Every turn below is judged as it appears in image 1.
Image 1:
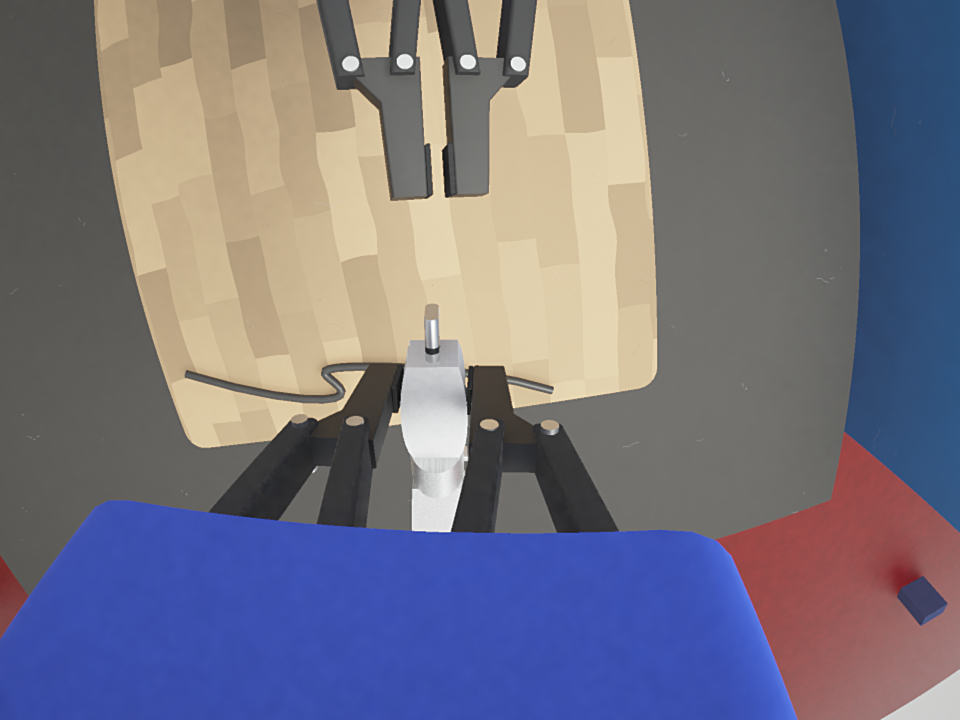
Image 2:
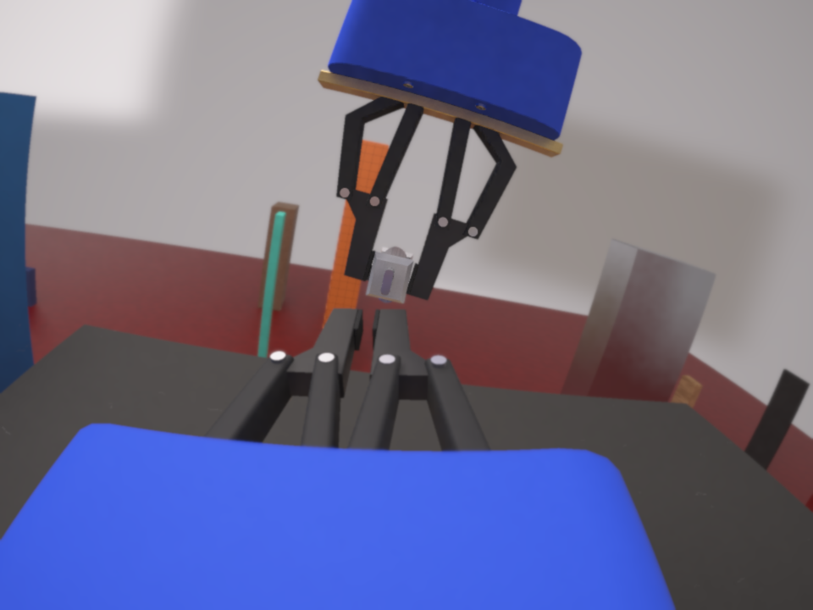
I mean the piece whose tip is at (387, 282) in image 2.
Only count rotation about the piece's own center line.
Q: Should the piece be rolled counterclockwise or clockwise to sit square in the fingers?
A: Clockwise

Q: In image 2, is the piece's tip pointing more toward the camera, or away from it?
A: Toward

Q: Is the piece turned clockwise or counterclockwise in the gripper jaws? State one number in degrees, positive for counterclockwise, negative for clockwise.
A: 4.1
